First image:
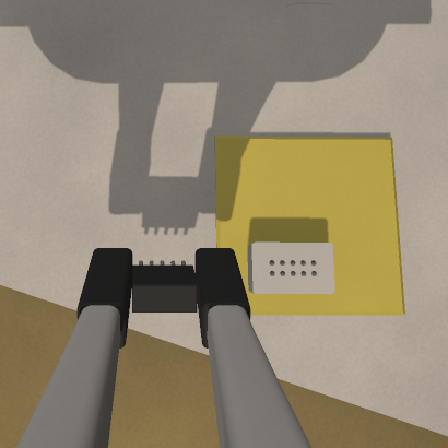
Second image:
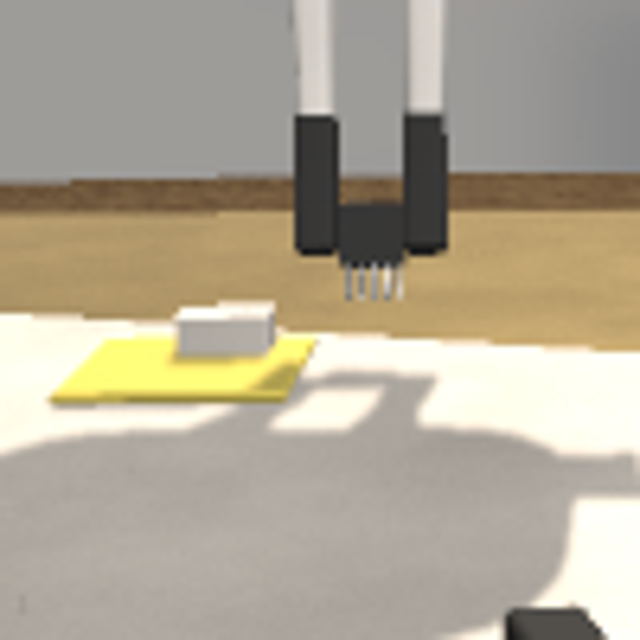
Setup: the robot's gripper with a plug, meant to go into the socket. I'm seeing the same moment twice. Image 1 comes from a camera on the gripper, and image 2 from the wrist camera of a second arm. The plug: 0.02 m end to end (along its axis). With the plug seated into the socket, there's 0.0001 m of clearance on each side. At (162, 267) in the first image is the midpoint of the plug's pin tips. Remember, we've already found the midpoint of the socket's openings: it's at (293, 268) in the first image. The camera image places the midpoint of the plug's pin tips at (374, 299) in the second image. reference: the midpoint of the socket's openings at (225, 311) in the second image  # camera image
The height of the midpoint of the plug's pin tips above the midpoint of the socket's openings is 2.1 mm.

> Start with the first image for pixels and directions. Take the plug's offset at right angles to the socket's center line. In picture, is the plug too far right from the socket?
No

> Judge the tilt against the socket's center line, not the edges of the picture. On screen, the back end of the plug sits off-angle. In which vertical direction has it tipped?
Down

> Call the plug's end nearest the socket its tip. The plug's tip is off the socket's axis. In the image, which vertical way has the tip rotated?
Up
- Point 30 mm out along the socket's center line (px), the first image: (323, 267)
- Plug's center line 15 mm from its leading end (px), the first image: (164, 290)
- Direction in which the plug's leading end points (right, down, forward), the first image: [-0.03, -0.11, 0.99]
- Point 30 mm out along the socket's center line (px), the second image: (215, 171)
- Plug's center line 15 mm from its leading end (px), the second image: (372, 228)
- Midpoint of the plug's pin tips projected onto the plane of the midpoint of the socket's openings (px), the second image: (374, 308)
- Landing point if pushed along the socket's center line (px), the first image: (161, 267)

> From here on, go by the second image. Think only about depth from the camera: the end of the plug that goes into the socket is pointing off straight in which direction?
Toward the camera

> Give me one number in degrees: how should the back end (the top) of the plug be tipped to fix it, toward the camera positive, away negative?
+19.1°
